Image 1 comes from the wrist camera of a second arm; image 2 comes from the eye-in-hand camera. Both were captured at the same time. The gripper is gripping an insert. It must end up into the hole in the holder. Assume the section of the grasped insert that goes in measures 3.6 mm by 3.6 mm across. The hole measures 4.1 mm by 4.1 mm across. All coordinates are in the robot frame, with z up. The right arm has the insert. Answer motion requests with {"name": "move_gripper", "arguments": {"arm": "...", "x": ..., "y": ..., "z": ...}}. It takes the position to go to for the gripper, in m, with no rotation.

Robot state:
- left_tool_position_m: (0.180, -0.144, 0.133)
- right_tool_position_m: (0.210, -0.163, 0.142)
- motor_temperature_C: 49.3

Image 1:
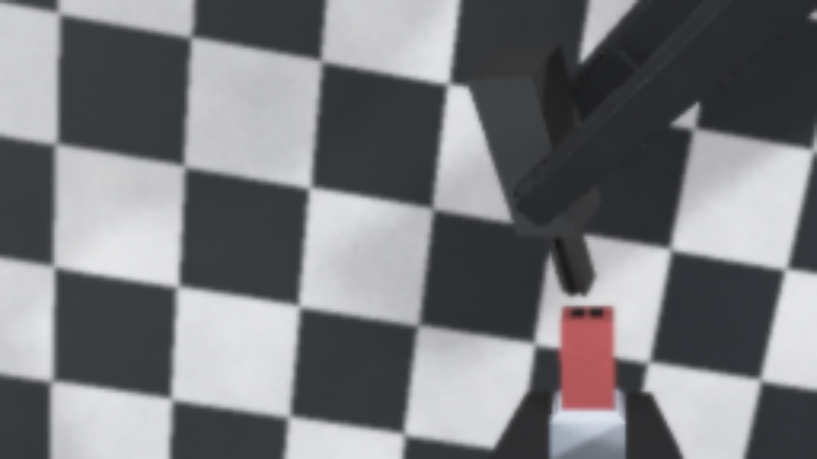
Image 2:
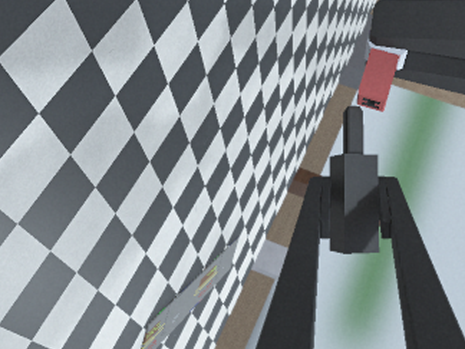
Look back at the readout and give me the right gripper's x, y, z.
(0.210, -0.163, 0.142)
